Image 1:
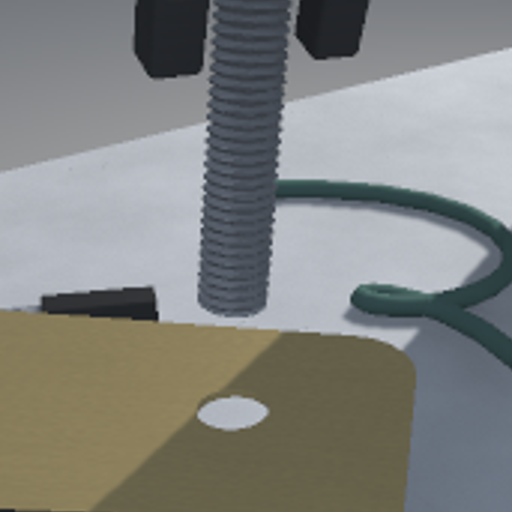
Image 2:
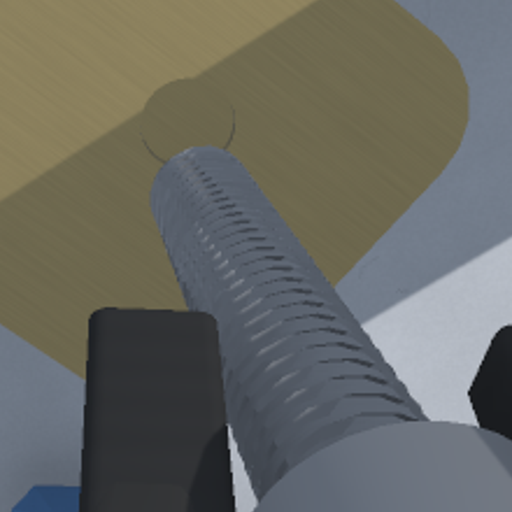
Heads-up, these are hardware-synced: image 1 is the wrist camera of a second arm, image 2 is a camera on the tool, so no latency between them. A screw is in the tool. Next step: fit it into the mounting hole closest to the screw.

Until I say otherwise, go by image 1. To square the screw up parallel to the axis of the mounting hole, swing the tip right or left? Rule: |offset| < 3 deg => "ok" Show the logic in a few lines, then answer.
Tip at [232, 303]
30 mm back along its center line: [244, 130]
If it were straight, that would be at [226, 132]
The difference has a component of 17.9 px right
At about 6.5 px/mm, that's 17.9 / 6.5 = 2.8 mm
Its back end leans asin(2.8 / 30) = 5° that way, so its tip points left
So: Right

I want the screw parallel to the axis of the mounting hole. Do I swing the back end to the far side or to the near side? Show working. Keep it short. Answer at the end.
If it were straight, the screw would be seen about 62° from end-on
It's seen about 64° from end-on
Its back end leans 64 - 62 = 2° to the far side, so its tip points to the near side
So: Near side

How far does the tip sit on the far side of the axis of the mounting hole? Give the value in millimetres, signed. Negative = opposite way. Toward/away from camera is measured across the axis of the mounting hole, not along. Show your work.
Image 1: tip at [232, 303], mounting hole at [232, 408]
Image 2: tip at [200, 194], mounting hole at [187, 124]
Let g be the gap along the axis, d the offset away from image 1's camera, and s the offset to the right in image 1
s ≈ 0.6 mm
In image 1 it looks 17.8 mm out along the axis: 0.83 g + 0.55 d = 17.8
In image 2 it looks 8.0 mm out along the axis: 0.29 g - 0.72 d + 0.63 s = 8.0
Solving: g = 22.5 mm, d = -1.5 mm
So: -1.5

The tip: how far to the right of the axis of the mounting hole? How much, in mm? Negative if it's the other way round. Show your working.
Tip at [232, 303], mounting hole at [232, 408]
Gap along the axis ≈ 22.4 mm
Pushed straight in, it lands at [236, 413]
Its miss has a component of 3.1 px right
Scale that way ≈ 5.63 px/mm
Offset = 3.1 / 5.63 = 0.6 mm
So: 0.6
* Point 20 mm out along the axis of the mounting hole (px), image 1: [229, 311]
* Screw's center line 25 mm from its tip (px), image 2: [254, 296]
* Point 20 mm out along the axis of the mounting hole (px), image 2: [200, 172]
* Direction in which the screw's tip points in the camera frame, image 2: [-0.08, -0.32, 0.95]
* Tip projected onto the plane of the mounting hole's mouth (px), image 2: [185, 136]
